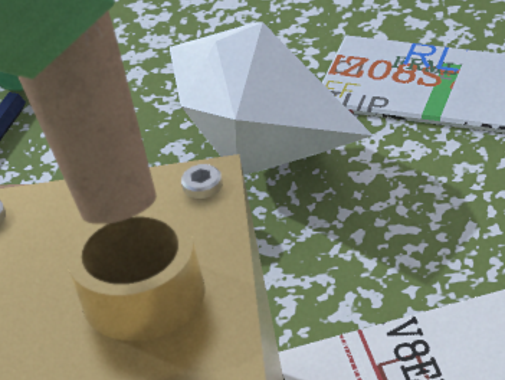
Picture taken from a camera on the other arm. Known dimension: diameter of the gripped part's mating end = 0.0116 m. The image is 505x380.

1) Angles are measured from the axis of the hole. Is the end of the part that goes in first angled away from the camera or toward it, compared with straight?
toward
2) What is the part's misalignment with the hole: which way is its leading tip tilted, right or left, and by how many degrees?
Right, 3 degrees
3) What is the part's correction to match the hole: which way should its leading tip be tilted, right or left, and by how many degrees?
Left, 3 degrees
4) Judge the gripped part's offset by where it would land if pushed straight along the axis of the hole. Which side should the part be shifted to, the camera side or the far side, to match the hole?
The far side, 3 mm.
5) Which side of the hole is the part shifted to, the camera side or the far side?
The camera side, 3 mm.
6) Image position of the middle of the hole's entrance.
[130, 249]
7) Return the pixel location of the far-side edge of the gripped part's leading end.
[115, 190]
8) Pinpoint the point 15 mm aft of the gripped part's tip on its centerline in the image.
[76, 84]
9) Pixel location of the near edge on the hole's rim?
[139, 281]
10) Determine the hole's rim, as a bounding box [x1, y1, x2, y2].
[81, 216, 178, 284]
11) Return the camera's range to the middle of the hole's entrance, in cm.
17.8 cm
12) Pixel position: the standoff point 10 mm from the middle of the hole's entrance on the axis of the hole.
[111, 187]
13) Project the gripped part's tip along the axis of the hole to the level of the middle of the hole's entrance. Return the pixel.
[136, 264]
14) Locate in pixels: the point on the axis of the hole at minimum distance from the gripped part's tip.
[112, 190]
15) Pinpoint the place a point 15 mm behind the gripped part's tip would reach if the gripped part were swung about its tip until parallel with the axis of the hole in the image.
[88, 100]
